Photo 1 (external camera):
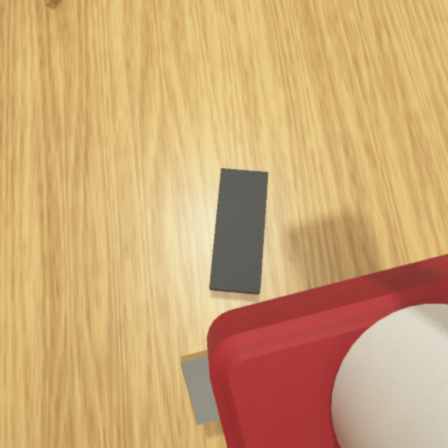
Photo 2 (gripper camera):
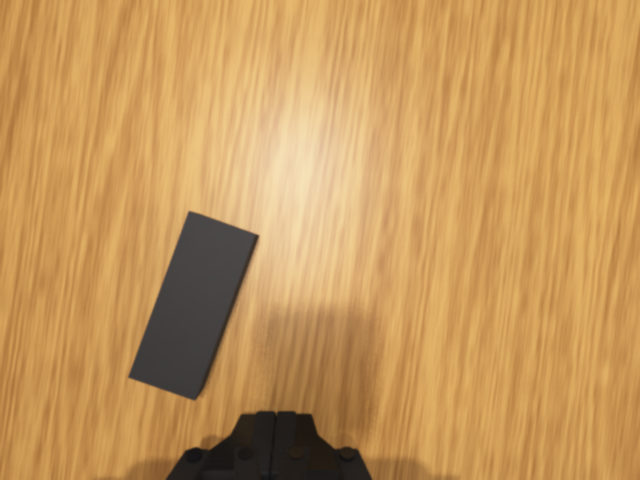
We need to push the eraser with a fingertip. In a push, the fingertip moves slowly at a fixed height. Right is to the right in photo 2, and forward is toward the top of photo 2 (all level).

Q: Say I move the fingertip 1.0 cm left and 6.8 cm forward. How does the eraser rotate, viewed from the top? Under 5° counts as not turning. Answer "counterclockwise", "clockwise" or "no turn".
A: counterclockwise

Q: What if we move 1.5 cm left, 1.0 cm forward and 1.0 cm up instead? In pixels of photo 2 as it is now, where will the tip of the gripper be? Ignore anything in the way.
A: (228, 407)

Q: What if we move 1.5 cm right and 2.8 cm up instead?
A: (321, 466)
